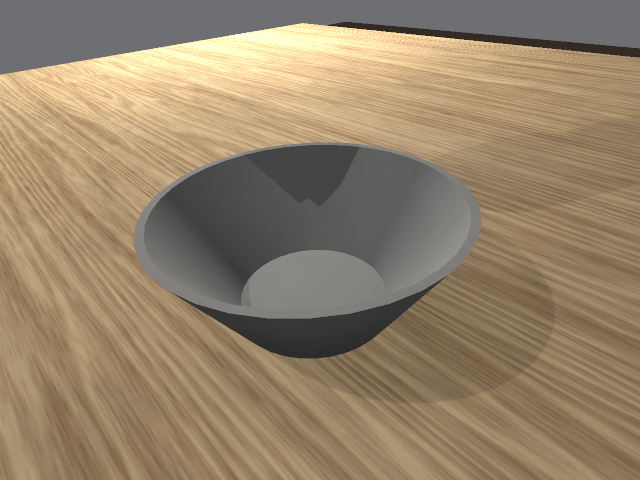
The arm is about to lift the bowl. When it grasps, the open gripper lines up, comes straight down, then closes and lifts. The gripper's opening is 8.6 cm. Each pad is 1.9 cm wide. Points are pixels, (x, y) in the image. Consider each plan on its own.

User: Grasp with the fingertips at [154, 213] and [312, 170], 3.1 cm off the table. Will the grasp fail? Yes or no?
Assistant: Yes

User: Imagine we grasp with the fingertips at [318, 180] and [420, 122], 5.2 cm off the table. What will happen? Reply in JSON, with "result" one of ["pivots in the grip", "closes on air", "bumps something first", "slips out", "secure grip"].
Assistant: {"result": "closes on air"}
